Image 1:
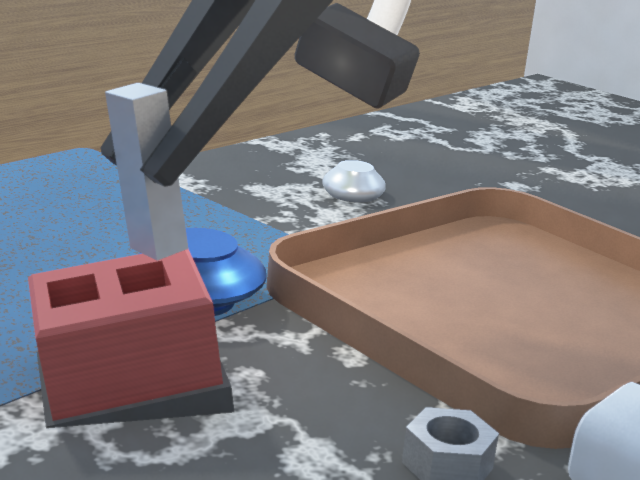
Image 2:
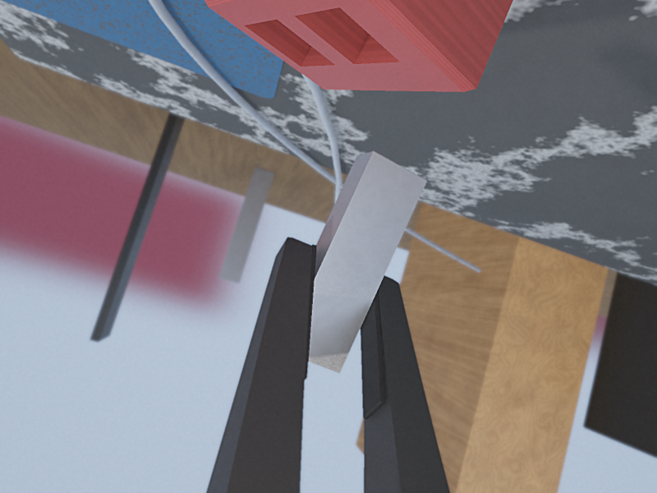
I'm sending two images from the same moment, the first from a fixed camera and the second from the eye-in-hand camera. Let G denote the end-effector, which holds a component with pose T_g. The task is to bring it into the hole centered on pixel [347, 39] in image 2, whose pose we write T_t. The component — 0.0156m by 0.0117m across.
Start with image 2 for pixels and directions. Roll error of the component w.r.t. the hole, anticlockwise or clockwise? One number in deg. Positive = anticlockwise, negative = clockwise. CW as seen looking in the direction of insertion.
+25
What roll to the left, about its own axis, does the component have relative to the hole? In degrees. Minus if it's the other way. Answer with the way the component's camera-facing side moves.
+25
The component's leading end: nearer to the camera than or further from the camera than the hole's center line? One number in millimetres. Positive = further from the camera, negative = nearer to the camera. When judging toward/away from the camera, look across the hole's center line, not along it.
+11
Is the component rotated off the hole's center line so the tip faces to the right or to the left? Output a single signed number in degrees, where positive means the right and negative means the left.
+2
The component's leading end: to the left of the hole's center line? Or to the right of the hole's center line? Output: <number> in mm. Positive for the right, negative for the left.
+21
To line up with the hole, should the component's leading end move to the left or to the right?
Left
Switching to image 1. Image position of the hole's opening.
(143, 277)
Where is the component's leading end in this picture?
(159, 248)
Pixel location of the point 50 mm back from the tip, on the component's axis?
(136, 94)
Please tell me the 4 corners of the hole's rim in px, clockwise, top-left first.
(115, 269), (161, 260), (171, 285), (123, 294)
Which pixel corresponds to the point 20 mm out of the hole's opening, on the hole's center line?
(134, 223)
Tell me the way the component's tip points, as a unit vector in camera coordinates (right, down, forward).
[0.08, 0.92, 0.39]
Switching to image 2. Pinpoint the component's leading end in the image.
(391, 167)
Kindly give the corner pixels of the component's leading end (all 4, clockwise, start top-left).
(357, 155), (373, 150), (427, 180), (407, 182)
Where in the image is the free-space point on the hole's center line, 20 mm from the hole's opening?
(313, 121)
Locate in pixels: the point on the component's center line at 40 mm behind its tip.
(324, 313)
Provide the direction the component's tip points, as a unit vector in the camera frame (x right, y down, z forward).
[0.42, -0.91, 0.03]
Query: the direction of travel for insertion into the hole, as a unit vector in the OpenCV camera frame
[0.38, -0.92, 0.00]
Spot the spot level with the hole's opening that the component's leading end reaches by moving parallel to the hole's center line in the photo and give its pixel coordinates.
(422, 92)
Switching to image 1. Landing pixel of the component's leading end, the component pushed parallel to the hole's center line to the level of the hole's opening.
(167, 305)
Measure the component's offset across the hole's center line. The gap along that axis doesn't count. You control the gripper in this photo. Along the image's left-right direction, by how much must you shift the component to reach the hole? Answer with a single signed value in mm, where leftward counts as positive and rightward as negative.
+7 mm
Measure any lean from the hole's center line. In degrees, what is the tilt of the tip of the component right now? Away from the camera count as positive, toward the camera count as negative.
-3°
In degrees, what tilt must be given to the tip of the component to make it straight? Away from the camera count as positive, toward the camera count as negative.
+3°
